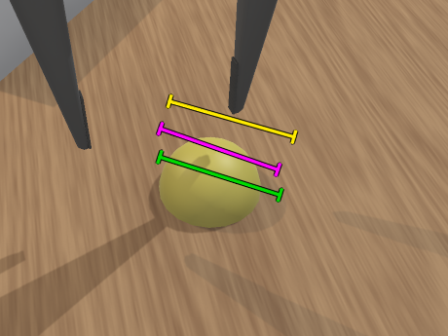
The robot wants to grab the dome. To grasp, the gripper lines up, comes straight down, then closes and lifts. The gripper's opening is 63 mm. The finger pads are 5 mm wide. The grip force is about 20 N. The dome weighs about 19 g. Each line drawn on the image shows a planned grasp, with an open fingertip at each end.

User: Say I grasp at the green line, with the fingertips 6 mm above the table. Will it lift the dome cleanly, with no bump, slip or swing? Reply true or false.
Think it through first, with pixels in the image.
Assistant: Open fingertips: [159, 156] and [279, 194]
Way in: clear.
The fingers overlap it by 19 mm from their tips.
Width at the pads: 47 mm
Once gripped, the pads press on it about 15° from head-on.
Weight: about 19 g
Center of mass: [210, 174], 4 mm horizontally from the middle of where it's gripped
The pads can hold that.
Answer: true
